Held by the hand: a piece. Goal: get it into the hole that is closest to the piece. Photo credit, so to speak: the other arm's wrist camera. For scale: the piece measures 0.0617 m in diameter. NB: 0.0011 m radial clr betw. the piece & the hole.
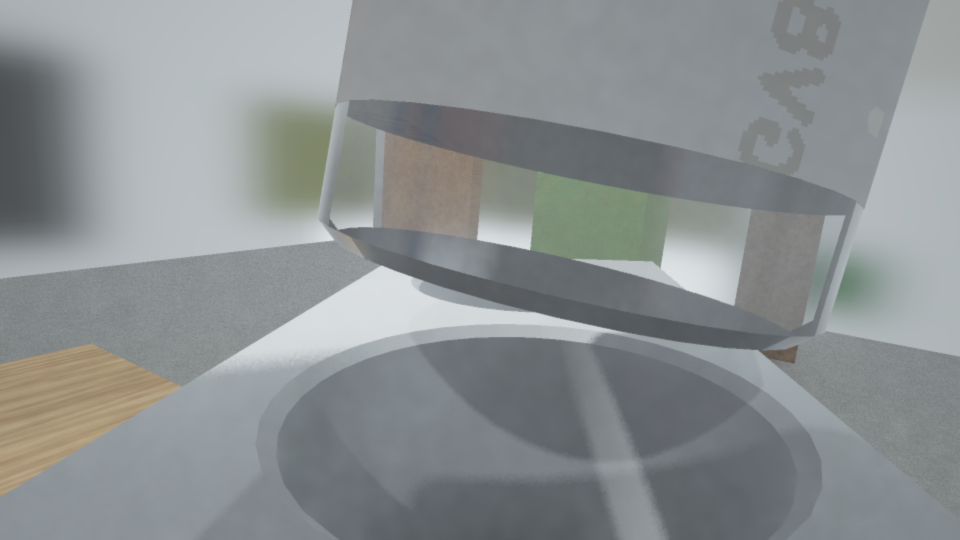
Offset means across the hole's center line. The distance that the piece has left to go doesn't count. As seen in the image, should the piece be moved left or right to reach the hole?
Left
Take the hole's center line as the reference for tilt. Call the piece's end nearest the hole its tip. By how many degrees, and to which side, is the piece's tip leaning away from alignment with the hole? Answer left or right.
11 degrees, left
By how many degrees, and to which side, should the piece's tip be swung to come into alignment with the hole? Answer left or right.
11 degrees, right
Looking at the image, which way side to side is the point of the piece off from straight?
Left
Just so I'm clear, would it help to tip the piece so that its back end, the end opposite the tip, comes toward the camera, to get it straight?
Yes
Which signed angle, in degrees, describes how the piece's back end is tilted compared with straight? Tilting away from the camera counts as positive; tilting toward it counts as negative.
+4°
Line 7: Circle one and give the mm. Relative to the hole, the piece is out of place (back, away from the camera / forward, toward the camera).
Back, away from the camera, 2 mm
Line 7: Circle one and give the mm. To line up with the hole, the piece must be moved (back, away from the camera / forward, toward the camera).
Forward, toward the camera, 2 mm
